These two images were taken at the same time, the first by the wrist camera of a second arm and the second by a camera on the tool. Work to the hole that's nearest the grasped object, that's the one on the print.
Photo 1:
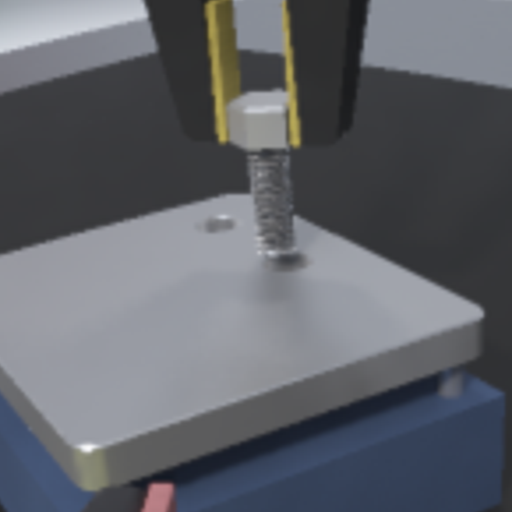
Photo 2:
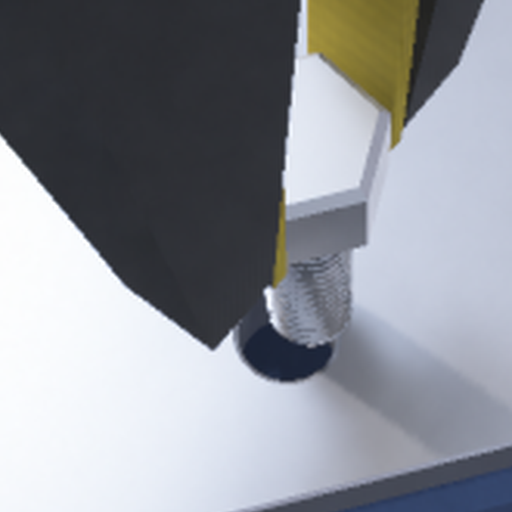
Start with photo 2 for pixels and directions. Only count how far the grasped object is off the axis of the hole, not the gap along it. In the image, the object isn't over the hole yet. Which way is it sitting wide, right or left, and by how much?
Right, 2.2 mm

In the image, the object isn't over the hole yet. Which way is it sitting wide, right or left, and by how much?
Right, 2.2 mm

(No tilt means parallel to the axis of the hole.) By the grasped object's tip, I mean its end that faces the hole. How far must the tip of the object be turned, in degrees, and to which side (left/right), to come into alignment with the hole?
2 degrees, left

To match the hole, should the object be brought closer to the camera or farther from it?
Closer

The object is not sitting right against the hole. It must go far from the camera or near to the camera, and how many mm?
Near to the camera, by 1.6 mm.
